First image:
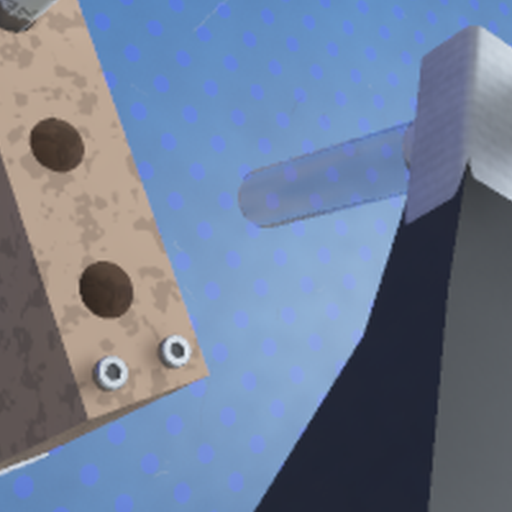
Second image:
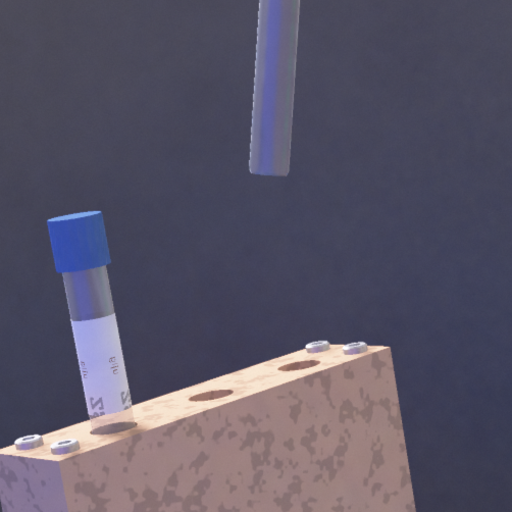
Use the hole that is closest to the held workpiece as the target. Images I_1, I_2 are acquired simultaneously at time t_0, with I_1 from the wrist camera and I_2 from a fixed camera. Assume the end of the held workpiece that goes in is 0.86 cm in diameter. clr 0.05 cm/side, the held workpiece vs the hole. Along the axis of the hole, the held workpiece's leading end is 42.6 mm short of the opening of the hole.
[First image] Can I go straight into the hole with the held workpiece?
No. Swing the held workpiece's back end 8 degrees up in the image and 10 degrees farther from the camera, pivoting on its tip. Then slide it straight in.
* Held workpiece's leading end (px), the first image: (261, 198)
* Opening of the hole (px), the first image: (106, 289)
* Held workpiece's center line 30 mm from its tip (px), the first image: (389, 163)
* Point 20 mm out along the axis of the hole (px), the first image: (174, 249)
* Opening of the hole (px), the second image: (299, 365)
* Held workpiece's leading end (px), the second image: (268, 174)
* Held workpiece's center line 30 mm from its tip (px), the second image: (277, 34)
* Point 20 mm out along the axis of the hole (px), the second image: (284, 276)
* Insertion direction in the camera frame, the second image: [0.15, 0.97, 0.17]
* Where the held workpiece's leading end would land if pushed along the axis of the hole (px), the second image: (300, 365)
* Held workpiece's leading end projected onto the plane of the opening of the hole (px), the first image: (106, 291)
